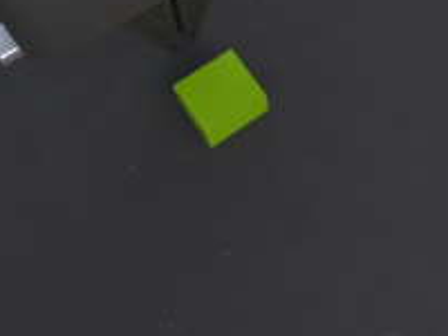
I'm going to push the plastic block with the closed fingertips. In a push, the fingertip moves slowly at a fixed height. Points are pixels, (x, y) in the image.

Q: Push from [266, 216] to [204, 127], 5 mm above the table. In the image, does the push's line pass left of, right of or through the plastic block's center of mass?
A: Left of it

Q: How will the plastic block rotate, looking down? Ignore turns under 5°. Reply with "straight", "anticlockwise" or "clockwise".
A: clockwise
